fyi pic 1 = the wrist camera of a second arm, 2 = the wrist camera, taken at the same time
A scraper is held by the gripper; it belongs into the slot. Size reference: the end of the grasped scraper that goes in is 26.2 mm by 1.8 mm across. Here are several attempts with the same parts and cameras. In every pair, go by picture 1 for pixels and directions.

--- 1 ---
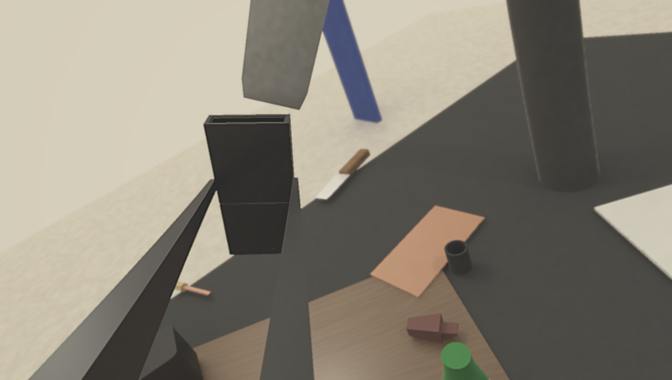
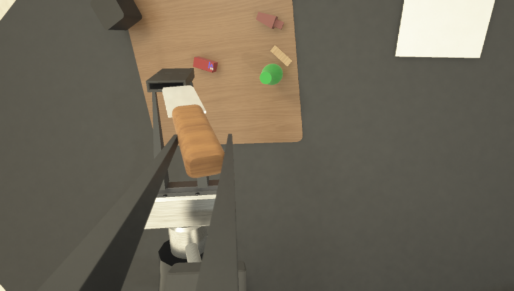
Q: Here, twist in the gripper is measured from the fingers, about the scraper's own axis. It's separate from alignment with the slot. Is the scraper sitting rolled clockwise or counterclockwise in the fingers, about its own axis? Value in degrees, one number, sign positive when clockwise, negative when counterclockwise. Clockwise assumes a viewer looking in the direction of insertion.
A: 1
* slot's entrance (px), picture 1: (248, 118)
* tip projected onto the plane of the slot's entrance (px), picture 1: (273, 118)

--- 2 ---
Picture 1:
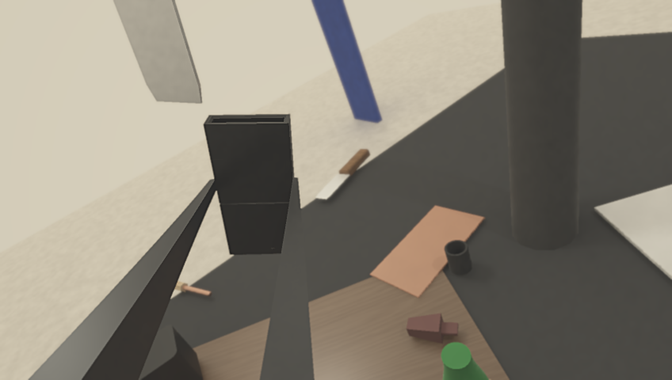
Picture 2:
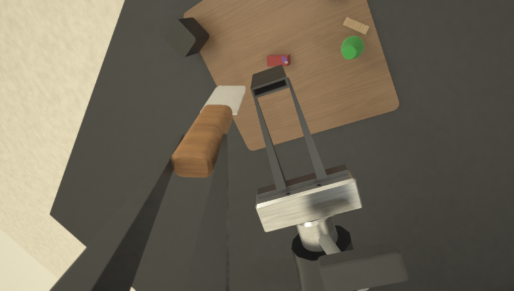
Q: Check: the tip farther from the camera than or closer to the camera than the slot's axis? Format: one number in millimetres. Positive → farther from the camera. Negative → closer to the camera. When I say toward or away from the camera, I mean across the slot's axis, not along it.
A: 21.3
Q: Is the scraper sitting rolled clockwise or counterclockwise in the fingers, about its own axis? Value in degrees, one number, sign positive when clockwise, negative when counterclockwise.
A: 0
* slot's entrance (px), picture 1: (248, 118)
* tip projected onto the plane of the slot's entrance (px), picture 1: (180, 108)

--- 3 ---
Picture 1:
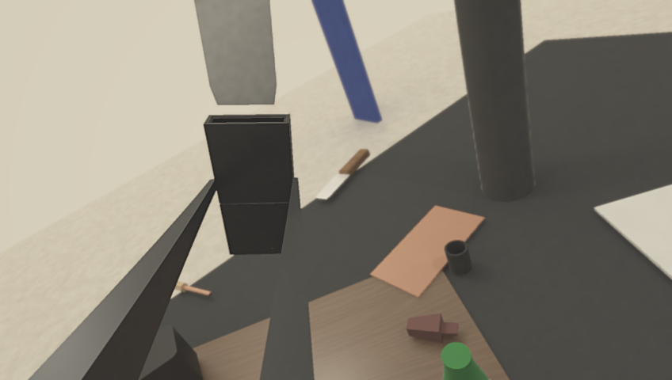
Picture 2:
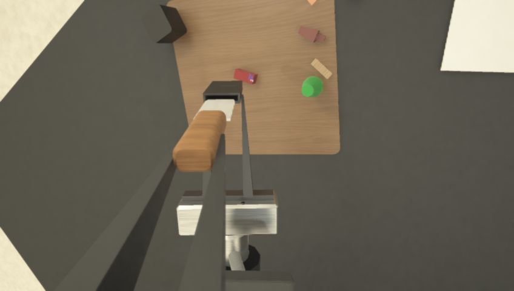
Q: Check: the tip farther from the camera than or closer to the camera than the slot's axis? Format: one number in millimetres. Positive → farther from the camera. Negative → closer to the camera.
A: 0.0
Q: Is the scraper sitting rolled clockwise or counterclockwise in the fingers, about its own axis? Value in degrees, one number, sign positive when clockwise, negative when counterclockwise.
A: 0
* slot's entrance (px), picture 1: (248, 118)
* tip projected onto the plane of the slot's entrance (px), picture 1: (248, 118)

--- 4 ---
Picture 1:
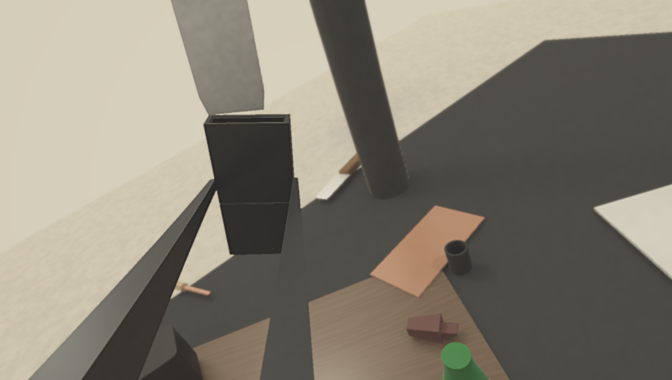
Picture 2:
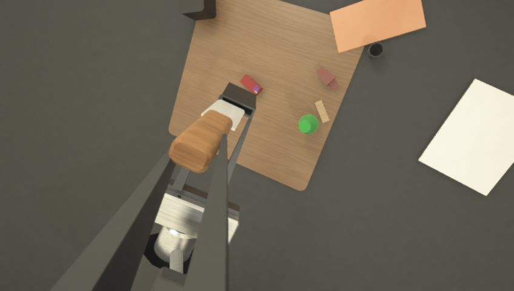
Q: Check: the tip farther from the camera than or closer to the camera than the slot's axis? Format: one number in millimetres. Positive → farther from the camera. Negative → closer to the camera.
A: 1.2
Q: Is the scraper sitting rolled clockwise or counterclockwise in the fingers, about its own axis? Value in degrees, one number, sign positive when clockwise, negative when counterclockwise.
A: 25
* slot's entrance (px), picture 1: (248, 118)
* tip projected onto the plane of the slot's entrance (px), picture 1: (237, 118)

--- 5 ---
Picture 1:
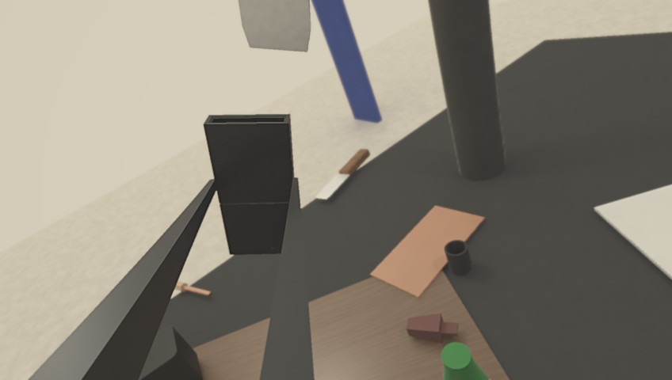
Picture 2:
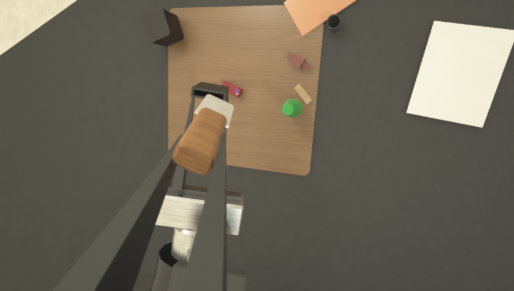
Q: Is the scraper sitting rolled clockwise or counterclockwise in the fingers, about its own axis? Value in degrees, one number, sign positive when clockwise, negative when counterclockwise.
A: 26
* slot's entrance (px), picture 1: (248, 118)
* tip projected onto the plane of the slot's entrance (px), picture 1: (283, 117)
